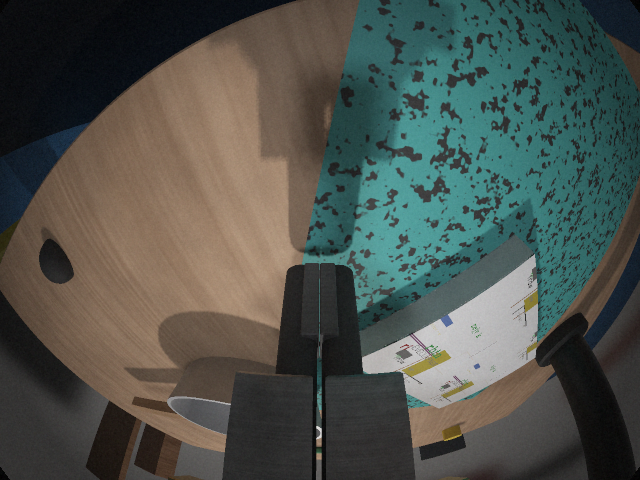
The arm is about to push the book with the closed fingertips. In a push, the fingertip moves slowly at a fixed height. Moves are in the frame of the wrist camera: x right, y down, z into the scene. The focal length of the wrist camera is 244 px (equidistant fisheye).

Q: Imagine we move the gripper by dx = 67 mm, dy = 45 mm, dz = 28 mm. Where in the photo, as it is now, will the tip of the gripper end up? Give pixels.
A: [425, 338]

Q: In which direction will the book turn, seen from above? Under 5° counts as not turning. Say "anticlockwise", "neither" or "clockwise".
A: neither

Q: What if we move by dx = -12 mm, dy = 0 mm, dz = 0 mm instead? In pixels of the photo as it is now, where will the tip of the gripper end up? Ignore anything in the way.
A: [292, 280]

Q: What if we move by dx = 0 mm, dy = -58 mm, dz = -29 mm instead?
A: [319, 125]
